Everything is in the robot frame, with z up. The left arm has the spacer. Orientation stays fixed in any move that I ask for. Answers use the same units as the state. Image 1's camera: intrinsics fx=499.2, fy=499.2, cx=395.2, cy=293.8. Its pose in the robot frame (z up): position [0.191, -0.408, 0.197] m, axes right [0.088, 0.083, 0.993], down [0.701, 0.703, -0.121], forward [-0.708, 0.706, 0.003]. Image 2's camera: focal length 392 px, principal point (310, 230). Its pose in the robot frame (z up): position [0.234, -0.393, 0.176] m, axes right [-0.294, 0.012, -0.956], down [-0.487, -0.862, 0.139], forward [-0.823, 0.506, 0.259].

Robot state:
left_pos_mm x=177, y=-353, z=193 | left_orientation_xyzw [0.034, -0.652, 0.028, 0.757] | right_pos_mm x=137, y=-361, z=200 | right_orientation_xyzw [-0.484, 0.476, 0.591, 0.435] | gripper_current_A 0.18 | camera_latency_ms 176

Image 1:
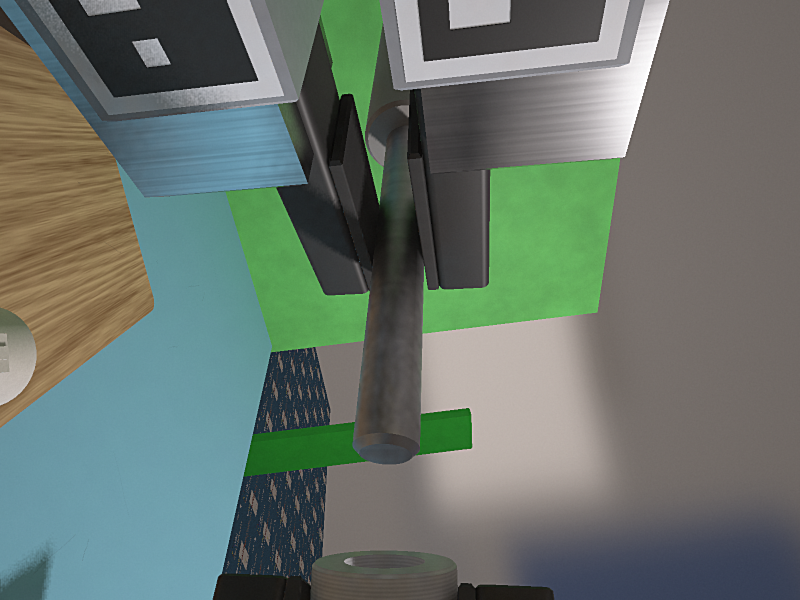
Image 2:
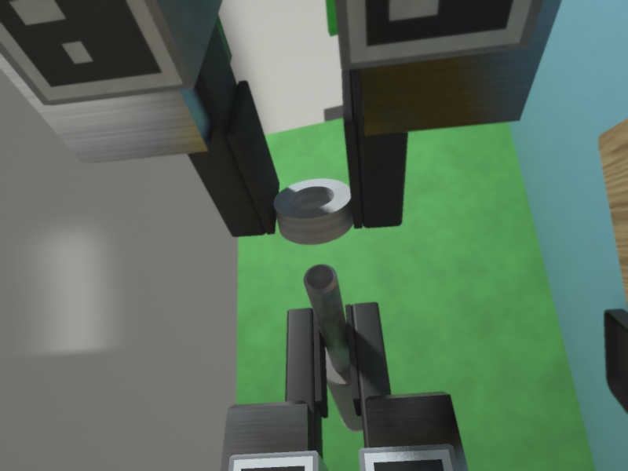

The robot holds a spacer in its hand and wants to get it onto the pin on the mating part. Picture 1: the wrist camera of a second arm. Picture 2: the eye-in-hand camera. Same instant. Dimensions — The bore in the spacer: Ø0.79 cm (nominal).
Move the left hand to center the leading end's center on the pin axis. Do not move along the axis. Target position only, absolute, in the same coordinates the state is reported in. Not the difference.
x=178, y=-360, z=193
